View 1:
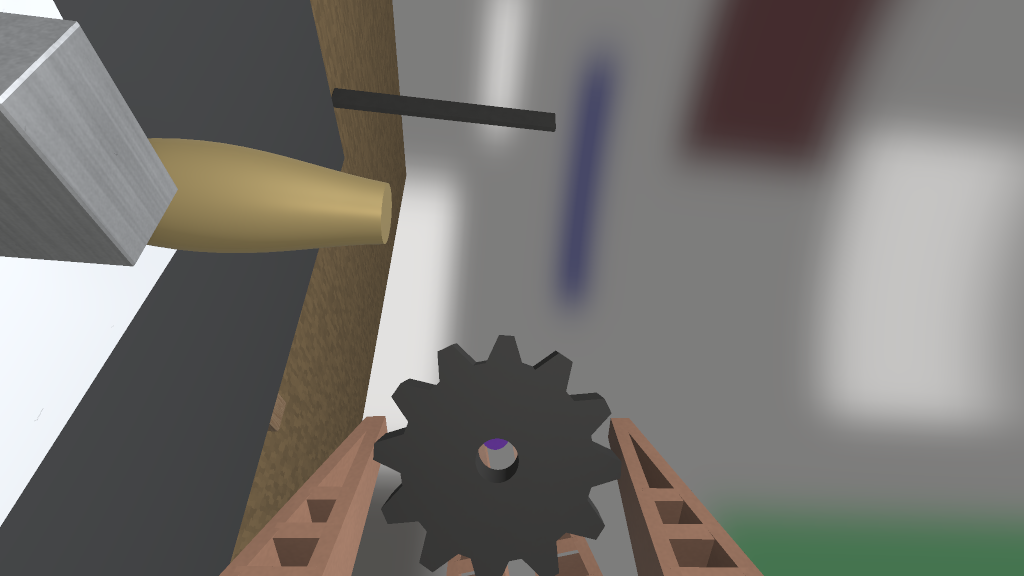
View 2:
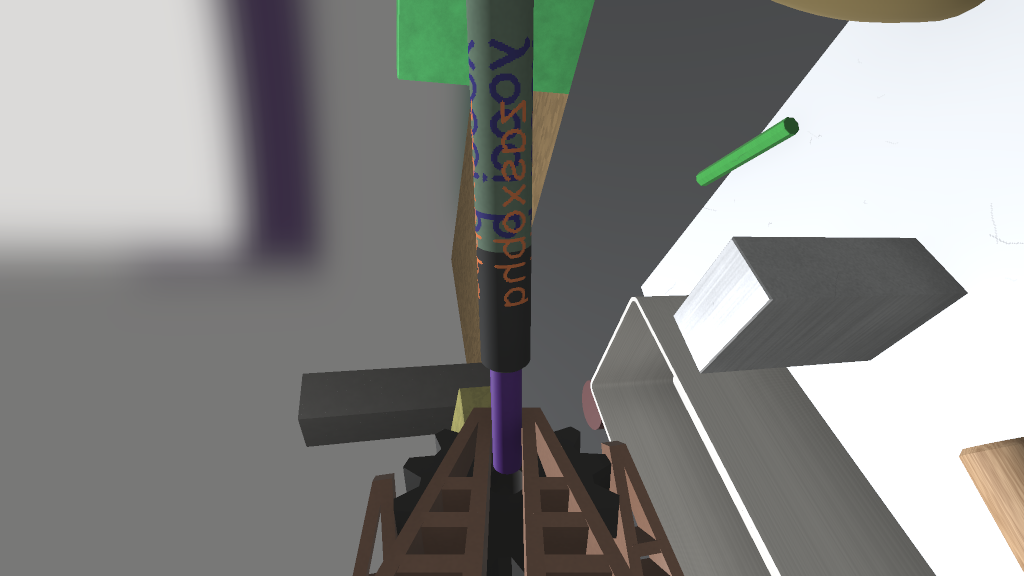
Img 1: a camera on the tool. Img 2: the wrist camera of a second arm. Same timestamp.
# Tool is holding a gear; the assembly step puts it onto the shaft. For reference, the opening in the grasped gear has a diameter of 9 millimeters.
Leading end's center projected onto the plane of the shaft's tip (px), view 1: (498, 447)
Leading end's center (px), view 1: (498, 449)
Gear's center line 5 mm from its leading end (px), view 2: (507, 497)
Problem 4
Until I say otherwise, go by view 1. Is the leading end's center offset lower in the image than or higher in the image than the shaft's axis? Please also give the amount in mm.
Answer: Lower, 2.8 mm
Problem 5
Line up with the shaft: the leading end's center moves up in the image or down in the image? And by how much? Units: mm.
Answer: Up, 2.8 mm
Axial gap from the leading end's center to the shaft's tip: 2.4 mm
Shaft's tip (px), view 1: (495, 434)
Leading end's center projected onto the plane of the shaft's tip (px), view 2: (506, 472)
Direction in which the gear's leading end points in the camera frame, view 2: [-0.03, -0.93, -0.37]
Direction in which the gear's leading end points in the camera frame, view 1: [0.00, 0.08, 1.00]
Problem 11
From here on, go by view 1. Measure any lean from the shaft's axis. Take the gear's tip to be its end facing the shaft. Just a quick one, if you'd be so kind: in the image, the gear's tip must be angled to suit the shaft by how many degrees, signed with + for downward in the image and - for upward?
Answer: +3.6°
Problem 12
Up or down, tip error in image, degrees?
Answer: Up 3.6°
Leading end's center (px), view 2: (506, 480)
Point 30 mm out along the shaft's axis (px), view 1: (491, 463)
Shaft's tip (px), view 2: (507, 463)
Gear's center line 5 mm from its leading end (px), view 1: (497, 455)
